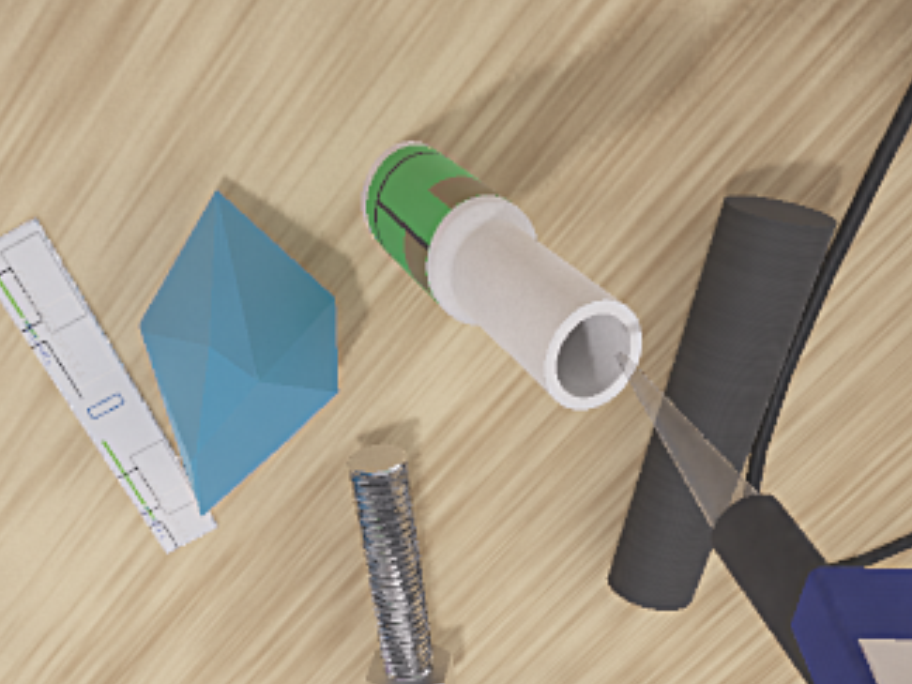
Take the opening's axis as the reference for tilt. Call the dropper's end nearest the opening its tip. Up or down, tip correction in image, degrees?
Down 8°
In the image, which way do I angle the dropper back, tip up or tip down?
Tip down
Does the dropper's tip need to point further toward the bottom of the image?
Yes
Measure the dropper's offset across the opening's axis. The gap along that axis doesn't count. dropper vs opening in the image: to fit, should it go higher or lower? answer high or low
low
